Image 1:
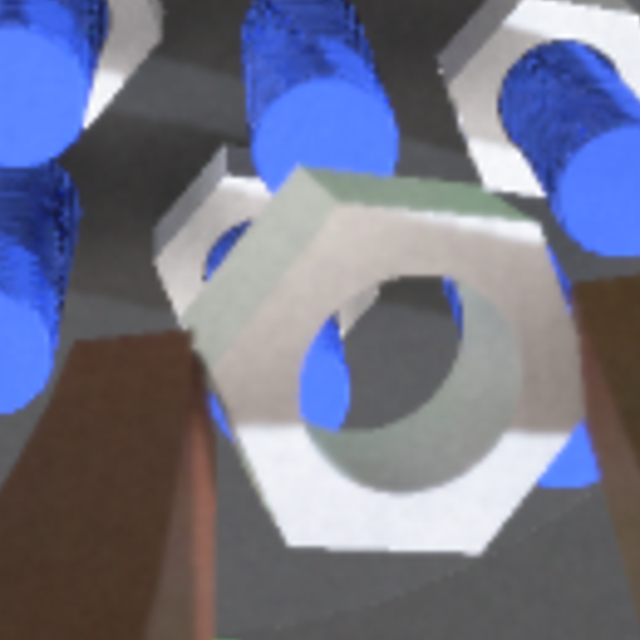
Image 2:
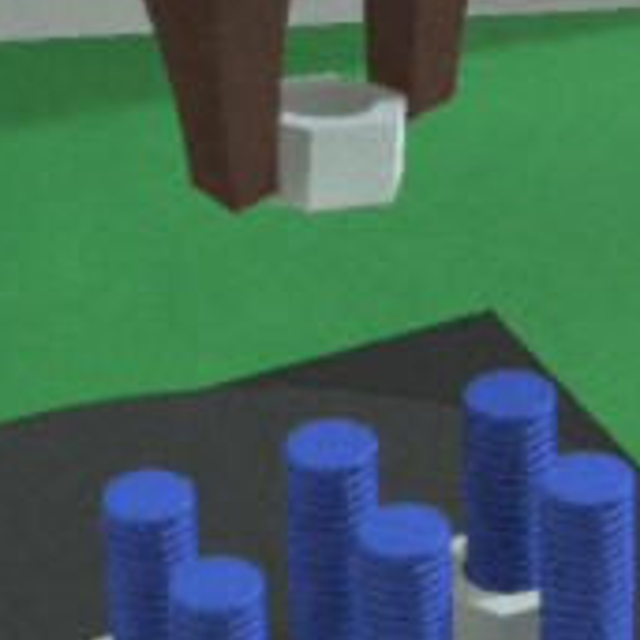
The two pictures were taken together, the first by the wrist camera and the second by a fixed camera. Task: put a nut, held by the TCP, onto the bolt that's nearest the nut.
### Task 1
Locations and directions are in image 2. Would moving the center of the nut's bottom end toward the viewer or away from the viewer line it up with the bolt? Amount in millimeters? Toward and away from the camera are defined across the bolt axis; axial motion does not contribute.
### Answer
0.0 mm
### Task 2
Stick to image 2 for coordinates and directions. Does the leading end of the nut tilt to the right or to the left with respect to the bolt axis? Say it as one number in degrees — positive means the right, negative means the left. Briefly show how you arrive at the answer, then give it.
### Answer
Leading end at (317,183)
10 mm back along its center line: (322,102)
If it were straight, that would be at (314,109)
The difference has a component of 7.8 px to the right
At about 8.42 px/mm, that's 7.8 / 8.42 = 0.9 mm
Its back end leans asin(0.9 / 10) = 5° that way, so its leading end points to the left
So: -5
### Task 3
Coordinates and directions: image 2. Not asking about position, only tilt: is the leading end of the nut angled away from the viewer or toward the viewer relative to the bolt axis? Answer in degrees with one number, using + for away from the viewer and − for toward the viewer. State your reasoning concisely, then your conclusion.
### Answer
If it were straight, the nut would be seen about 61° from end-on
It's seen about 71° from end-on
Its back end leans 71 - 61 = 10° away from the viewer, so its leading end points toward the viewer
So: -10
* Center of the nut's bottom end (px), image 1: (362,332)
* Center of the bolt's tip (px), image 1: (325,147)
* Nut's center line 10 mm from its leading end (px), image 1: (411,385)
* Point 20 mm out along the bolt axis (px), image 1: (344,235)
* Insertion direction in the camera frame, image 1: [-0.18, -0.25, 0.95]
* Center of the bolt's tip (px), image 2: (329,442)
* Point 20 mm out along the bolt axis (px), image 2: (324,304)
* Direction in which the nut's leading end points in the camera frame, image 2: [-0.01, 0.87, 0.49]
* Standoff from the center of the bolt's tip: 36.9 mm
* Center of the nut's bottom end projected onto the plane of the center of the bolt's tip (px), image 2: (327,442)
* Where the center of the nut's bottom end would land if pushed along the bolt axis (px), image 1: (322,146)
